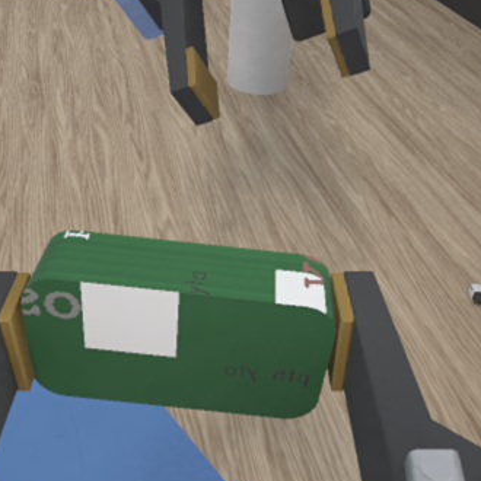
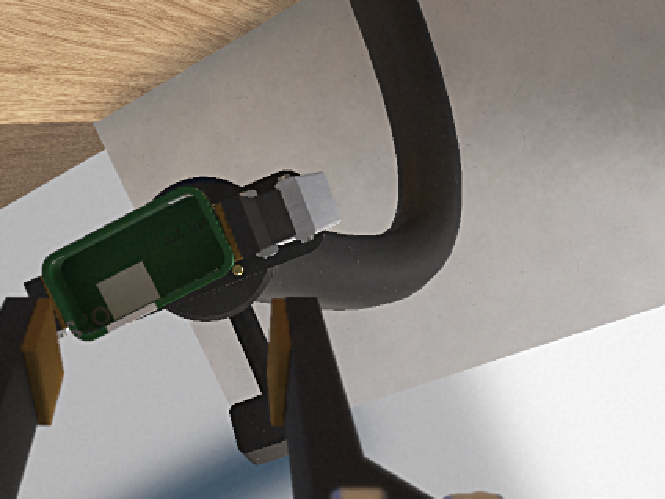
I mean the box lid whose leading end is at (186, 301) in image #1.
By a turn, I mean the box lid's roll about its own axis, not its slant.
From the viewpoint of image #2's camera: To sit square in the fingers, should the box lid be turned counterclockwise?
No
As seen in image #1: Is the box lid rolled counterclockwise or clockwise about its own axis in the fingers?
Clockwise
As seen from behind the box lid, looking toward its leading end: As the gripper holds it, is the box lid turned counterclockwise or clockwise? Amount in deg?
5° clockwise
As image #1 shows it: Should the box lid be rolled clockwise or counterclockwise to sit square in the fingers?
Counterclockwise
